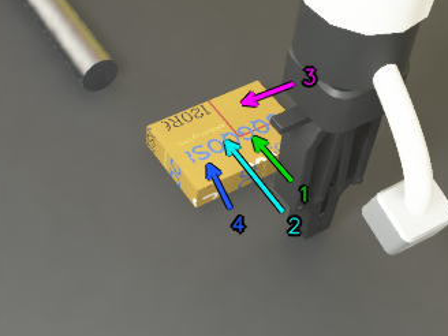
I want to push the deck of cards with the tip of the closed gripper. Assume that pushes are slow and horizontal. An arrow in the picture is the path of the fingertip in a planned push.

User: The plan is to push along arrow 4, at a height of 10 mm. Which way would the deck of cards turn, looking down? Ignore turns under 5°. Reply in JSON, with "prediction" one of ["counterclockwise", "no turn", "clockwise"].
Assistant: {"prediction": "clockwise"}
